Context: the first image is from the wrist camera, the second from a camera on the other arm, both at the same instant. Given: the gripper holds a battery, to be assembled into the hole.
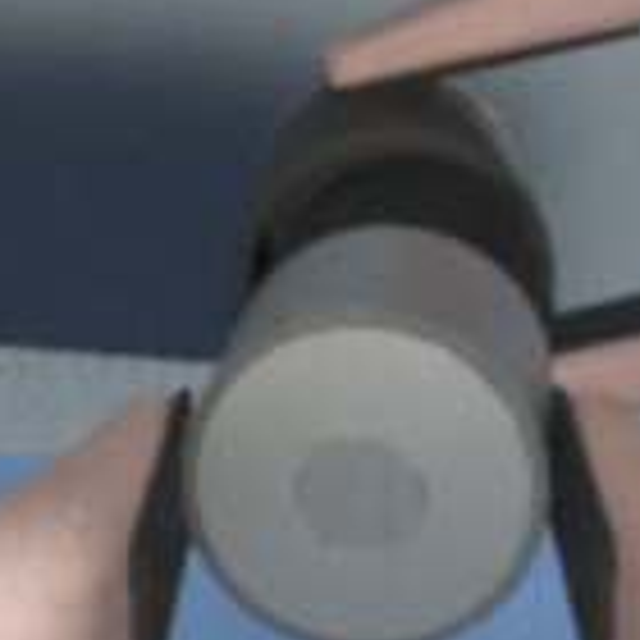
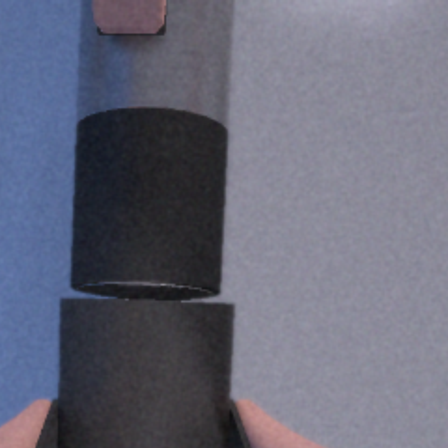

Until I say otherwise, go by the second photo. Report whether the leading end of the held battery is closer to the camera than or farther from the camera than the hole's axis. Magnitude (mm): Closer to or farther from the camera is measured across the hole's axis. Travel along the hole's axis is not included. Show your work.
The second photo: tip at (145, 292), hole at (147, 300)
The first photo: tip at (415, 291), hole at (393, 287)
Let g be the gap along the axis, d the offset away from the second photo's camera, and s the offset to the right in the second photo
s ≈ -0.4 mm
In the second photo it looks 1.3 mm out along the axis: 1.0 g - 0.01 d = 1.3
In the first photo it looks 2.1 mm across the axis (right is positive): -0.99 d - 0.13 s = 2.1
Solving: g = 1.3 mm, d = -2.1 mm
=> 2.1 mm closer

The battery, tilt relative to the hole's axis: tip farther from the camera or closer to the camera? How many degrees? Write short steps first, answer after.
Tip at (145, 292)
30 mm back along its center line: (153, 114)
If it were straight, that would be at (151, 109)
The difference has a component of 4.2 px farther from the camera
At about 1.44 px/mm, that's 4.2 / 1.44 = 2.9 mm
Its back end leans asin(2.9 / 30) = 6° that way, so its tip points closer to the camera
=> 6 deg closer

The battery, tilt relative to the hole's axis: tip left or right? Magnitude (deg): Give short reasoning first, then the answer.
Tip at (145, 292)
30 mm back along its center line: (153, 114)
If it were straight, that would be at (151, 109)
The difference has a component of 1.7 px right
At about 5.96 px/mm, that's 1.7 / 5.96 = 0.3 mm
Its back end leans asin(0.3 / 30) = 1° that way, so its tip points left
=> 1 deg left
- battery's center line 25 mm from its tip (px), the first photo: (393, 376)
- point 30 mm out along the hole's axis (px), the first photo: (397, 388)
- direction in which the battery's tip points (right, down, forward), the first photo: [0.08, -0.34, 0.94]
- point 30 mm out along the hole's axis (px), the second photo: (153, 120)
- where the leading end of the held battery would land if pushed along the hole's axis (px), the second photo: (145, 300)
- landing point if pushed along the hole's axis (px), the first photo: (415, 287)
